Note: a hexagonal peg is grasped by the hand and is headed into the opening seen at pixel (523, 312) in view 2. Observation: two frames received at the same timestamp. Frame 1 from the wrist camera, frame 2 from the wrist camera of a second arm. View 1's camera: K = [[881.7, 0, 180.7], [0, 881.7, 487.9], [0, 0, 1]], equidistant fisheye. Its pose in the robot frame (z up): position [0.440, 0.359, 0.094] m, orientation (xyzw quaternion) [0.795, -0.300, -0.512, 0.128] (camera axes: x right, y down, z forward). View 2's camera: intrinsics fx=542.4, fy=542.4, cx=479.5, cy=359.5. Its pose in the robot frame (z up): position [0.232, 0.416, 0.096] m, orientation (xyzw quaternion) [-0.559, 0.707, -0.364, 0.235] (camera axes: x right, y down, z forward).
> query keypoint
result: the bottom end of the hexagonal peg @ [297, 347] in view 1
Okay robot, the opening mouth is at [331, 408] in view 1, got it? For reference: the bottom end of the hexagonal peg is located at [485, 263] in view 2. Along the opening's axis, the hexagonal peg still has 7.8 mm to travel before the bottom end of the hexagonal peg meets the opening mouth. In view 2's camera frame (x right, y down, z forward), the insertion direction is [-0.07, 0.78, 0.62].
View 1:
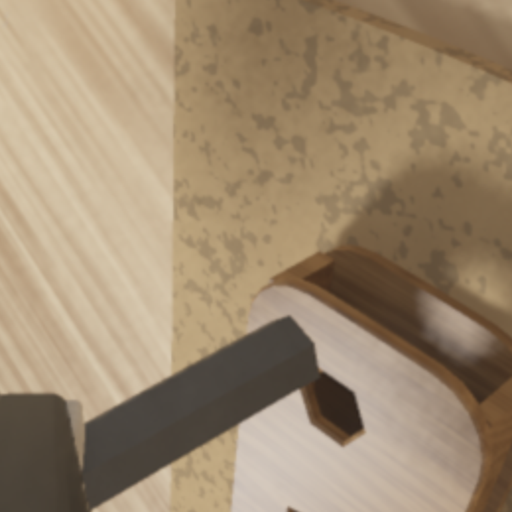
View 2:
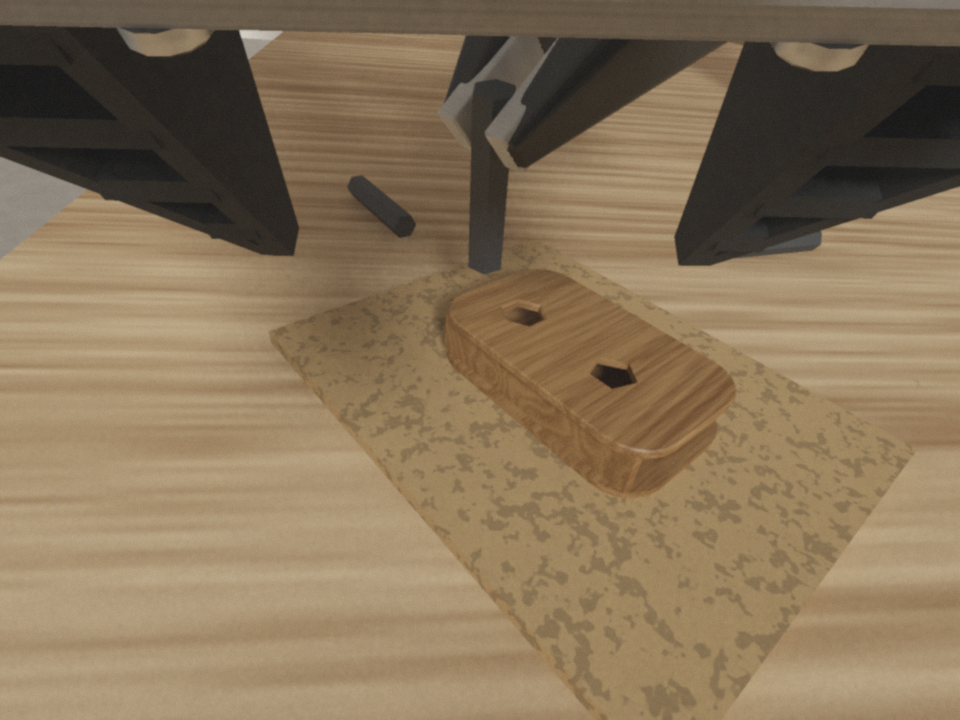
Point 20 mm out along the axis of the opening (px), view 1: [230, 480]
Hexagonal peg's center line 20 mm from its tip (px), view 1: [164, 422]
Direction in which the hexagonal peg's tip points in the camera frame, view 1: [0.82, -0.49, 0.28]
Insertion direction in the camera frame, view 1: [0.74, -0.51, 0.44]
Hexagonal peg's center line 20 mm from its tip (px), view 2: [488, 197]
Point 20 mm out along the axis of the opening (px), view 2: [534, 242]
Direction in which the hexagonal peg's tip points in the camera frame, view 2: [-0.04, 0.65, 0.76]
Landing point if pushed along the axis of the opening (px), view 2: [482, 289]
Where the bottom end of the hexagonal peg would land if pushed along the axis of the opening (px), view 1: [337, 322]

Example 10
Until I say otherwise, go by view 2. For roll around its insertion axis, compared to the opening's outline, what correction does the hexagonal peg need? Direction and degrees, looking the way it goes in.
Counterclockwise 14°

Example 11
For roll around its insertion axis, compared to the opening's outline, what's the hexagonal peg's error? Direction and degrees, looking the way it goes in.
Clockwise 14°

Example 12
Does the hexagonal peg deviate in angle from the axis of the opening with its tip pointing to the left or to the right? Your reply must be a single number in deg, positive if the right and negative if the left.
+1

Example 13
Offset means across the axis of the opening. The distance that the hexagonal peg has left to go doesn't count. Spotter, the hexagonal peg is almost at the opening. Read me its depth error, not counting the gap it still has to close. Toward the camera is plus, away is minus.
-9.2 mm

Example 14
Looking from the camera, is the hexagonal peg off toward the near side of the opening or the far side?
Far side

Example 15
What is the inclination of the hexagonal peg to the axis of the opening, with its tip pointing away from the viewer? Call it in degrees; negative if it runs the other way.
+11

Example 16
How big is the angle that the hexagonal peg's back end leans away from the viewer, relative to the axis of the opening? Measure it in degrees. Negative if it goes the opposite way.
-11

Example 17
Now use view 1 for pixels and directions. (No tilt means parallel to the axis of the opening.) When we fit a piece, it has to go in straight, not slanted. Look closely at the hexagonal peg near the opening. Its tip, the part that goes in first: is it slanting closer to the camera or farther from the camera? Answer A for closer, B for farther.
A

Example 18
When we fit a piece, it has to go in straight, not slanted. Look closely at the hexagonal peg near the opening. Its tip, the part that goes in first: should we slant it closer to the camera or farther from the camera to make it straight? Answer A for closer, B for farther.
B

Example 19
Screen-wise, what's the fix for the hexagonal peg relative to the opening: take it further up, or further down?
Take it further down on the screen.

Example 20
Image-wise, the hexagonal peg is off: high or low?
High
